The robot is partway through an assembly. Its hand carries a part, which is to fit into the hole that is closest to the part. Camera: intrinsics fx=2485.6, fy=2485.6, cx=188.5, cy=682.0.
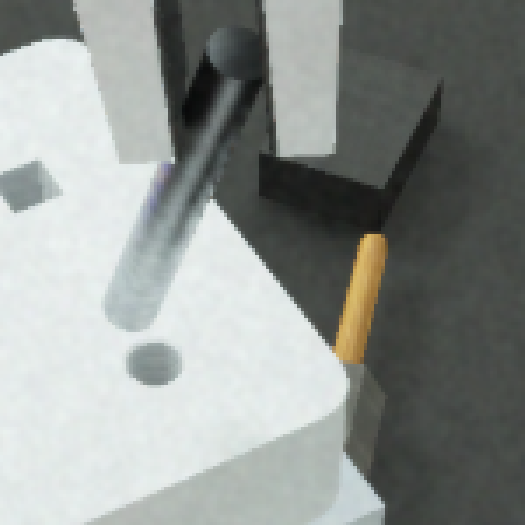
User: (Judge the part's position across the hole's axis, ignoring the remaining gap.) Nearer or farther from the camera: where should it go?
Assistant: farther

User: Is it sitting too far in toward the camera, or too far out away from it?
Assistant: Too far in toward the camera

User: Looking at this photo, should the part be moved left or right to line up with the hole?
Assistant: It should be moved right.

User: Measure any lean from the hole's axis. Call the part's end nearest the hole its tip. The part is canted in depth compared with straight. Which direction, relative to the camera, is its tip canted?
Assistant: Away from the camera

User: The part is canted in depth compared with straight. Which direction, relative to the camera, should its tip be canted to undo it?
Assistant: Toward the camera

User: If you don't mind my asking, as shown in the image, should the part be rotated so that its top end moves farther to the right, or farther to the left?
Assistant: Its top end should move 14° farther to the left.
